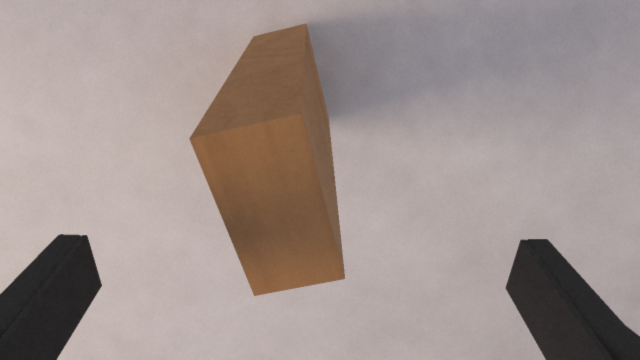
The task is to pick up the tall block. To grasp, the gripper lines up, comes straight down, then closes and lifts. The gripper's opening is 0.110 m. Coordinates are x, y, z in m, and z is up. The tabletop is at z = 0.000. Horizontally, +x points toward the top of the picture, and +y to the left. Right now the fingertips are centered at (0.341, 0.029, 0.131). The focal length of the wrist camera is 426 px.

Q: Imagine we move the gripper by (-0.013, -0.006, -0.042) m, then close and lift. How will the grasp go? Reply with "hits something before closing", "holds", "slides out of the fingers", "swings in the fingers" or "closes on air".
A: holds

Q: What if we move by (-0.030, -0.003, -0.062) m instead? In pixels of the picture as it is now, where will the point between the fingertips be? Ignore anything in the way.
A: (315, 222)

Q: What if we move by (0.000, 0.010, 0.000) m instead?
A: (270, 262)
